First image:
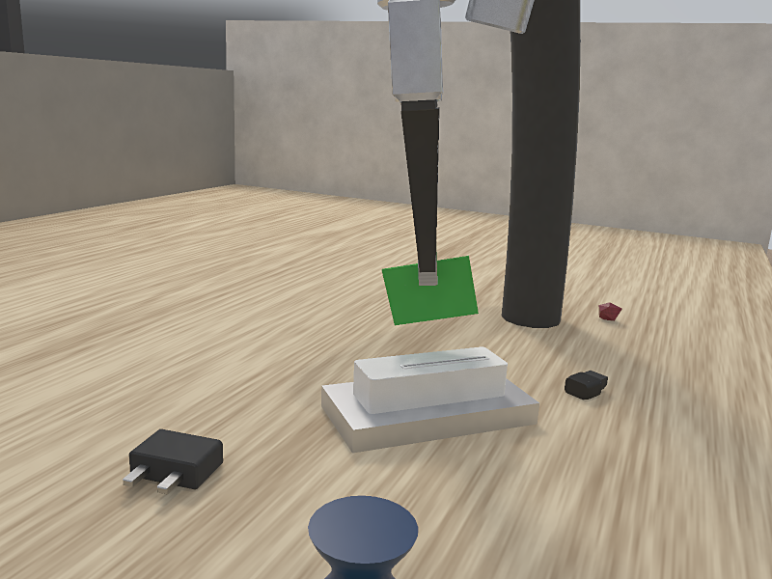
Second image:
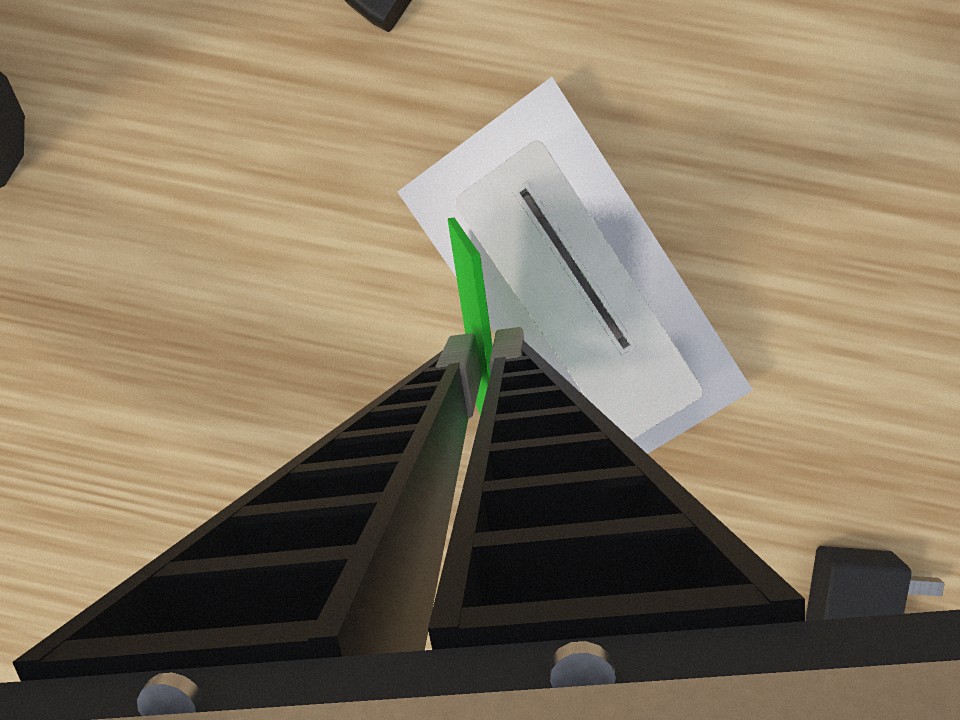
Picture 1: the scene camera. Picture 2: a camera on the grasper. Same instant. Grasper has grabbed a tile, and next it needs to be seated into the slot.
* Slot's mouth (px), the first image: (446, 361)
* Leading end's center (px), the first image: (436, 319)
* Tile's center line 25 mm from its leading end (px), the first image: (430, 290)
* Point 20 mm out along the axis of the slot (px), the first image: (448, 335)
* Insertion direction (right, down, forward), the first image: [-0.05, 0.96, 0.28]
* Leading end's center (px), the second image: (465, 316)
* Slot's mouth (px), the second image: (575, 270)
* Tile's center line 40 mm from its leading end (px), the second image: (486, 364)
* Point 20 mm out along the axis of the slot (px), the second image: (579, 273)
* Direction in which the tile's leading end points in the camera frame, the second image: [-0.17, -0.38, 0.91]
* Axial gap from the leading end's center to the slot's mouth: 18.7 mm
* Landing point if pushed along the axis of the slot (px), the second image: (471, 309)
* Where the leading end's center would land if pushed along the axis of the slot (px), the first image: (434, 342)

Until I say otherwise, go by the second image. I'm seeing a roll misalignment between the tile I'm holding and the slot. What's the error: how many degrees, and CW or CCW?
26.6° CW

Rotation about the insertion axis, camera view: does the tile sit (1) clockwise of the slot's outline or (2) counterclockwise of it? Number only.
1

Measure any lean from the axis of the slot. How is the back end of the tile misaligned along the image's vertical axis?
Tilted down

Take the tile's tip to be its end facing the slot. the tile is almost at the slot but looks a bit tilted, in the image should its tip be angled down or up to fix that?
its tip should be angled down.

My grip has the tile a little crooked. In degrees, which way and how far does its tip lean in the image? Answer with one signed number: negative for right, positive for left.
14.3°

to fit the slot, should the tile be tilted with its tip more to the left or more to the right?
right

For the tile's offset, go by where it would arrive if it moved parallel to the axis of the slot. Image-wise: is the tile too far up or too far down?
Too far down

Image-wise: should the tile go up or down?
Up

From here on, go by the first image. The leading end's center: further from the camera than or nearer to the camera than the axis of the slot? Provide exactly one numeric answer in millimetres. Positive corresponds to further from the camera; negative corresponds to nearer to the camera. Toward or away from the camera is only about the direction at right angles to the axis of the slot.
+37.8
